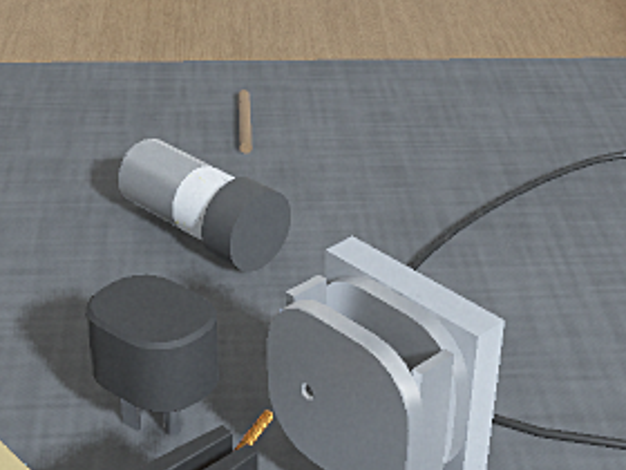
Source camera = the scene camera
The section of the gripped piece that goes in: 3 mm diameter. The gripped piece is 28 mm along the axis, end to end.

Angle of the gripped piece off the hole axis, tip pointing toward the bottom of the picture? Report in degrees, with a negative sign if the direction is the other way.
-16
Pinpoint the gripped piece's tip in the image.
x=268, y=414
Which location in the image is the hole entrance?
x=307, y=392
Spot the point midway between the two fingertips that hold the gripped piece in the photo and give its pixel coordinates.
x=239, y=455
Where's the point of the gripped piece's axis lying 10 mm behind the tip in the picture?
x=250, y=437
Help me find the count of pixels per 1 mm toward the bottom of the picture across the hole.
3.8
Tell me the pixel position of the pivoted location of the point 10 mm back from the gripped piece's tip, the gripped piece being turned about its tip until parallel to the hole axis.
x=239, y=431
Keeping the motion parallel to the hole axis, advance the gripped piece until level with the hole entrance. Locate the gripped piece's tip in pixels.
x=307, y=391
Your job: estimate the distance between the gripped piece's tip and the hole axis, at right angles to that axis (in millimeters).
0.1 mm
